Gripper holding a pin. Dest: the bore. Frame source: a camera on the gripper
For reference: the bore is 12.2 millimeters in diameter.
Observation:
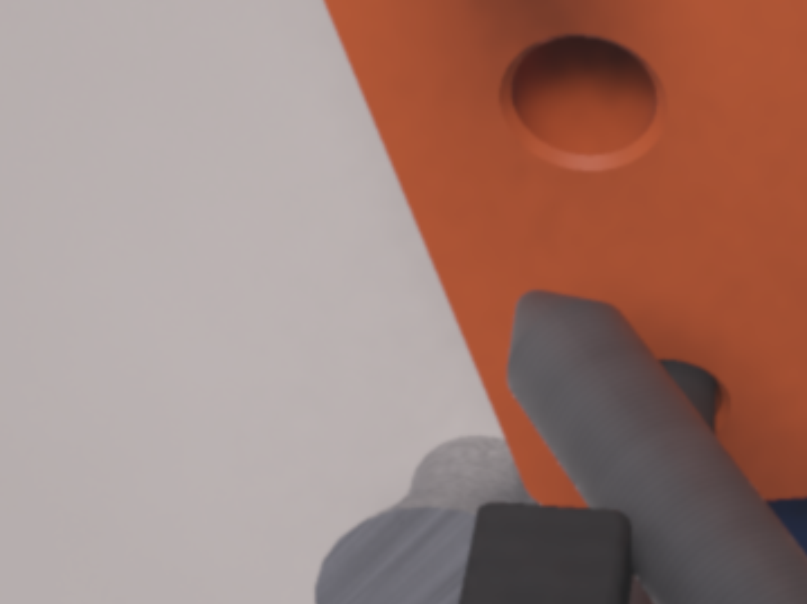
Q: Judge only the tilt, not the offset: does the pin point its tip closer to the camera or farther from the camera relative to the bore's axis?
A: Farther
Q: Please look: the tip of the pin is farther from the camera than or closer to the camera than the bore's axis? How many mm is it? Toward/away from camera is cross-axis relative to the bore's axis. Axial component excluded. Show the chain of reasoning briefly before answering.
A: Tip at (531, 303), bore at (583, 105)
Gap along the axis ≈ 16.1 mm
Pushed straight in, it lands at (546, 168)
Its miss has a component of 67.6 px farther from the camera
Scale that way ≈ 9.26 px/mm
Offset = 67.6 / 9.26 = 7.3 mm
Answer: 7.3 mm farther
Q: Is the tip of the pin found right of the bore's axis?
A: No
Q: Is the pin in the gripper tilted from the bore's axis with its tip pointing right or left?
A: Left
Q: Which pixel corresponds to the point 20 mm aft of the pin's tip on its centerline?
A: (651, 470)
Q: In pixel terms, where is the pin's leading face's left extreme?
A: (515, 307)
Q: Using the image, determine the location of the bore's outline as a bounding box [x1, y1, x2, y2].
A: [510, 43, 656, 162]
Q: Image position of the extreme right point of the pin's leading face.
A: (548, 299)
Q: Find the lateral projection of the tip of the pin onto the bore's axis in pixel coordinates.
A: (570, 242)
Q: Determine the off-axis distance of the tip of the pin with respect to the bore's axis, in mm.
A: 7.7
